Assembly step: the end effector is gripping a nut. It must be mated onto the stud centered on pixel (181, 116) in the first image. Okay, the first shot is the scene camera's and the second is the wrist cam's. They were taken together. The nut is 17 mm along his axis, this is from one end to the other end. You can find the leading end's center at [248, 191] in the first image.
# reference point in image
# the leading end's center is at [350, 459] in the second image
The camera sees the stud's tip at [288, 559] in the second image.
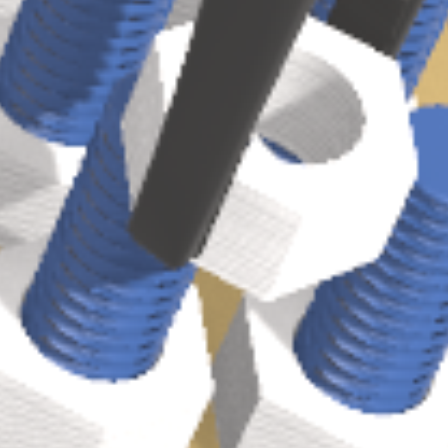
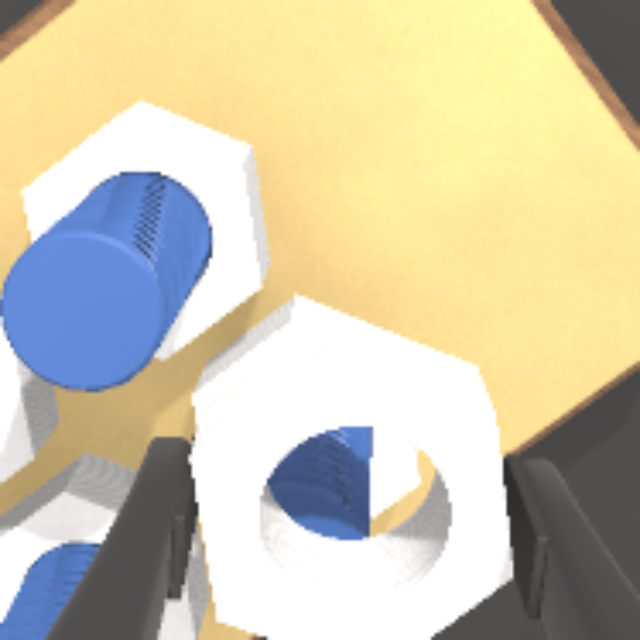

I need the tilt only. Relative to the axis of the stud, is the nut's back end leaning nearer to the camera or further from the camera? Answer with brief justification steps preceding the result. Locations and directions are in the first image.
If it were straight, the nut would be seen about 48° from end-on
It's seen about 45° from end-on
Its back end leans 48 - 45 = 3° nearer to the camera, so its leading end points further from the camera
Answer: nearer
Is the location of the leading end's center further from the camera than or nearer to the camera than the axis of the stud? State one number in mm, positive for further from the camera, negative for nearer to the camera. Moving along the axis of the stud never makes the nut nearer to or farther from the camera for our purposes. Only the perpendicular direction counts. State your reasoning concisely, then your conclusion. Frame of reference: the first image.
The first image: leading end at [248, 191], stud at [181, 116]
The second image: leading end at [350, 459], stud at [288, 559]
Let g be the gap along the axis, d the offset away from the first image's camera, and s the offset to the right in the first image
s ≈ 11.6 mm
In the first image it looks -5.4 mm out along the axis: 0.75 g + 0.66 d - 0.01 s = -5.4
In the second image it looks 5.4 mm across the axis (right is positive): -0.92 d - 0.39 s = 5.4
Solving: g = 2.4 mm, d = -10.8 mm
Answer: -10.8
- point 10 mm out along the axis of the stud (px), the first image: [205, 62]
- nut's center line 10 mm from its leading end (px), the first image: [270, 139]
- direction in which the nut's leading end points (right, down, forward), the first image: [-0.23, 0.67, 0.70]
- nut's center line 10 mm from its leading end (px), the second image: [353, 492]
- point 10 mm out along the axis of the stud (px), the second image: [282, 598]
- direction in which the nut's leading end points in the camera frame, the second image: [-0.07, -0.22, 0.97]
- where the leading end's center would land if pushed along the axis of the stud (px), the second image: [351, 451]
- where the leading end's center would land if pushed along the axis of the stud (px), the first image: [242, 204]
